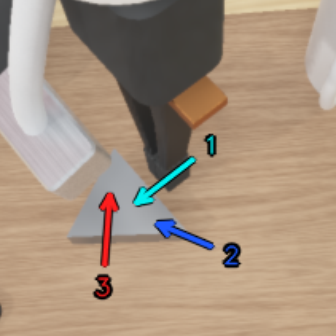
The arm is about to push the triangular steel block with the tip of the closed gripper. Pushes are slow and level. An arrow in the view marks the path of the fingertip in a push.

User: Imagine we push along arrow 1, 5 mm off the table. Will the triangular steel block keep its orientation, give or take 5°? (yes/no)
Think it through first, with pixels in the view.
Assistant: The push goes from (192, 159) to (137, 202).
In the view, it goes mostly left.
The center of mass is at (124, 209).
The push's line passes through the center of mass.
Pushing left, through the center of mass, slides it with almost no turn.
Answer: yes
